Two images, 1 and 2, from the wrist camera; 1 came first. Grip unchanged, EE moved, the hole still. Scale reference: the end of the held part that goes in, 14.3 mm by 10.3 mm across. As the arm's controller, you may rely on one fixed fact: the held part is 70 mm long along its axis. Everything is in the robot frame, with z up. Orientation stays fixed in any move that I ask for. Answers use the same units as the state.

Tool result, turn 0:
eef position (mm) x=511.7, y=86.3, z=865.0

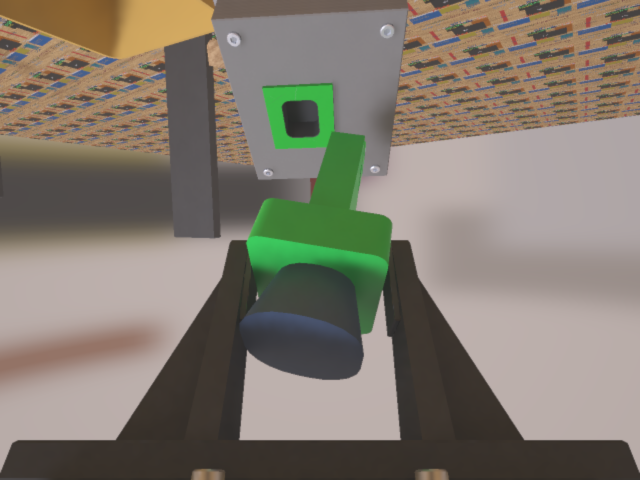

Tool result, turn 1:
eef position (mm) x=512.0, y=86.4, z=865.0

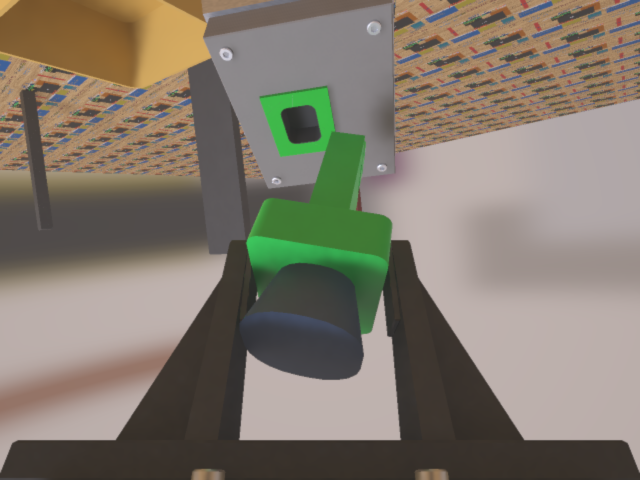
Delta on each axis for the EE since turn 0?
x=0.3, y=0.1, z=0.0
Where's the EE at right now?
x=512.0, y=86.4, z=865.0
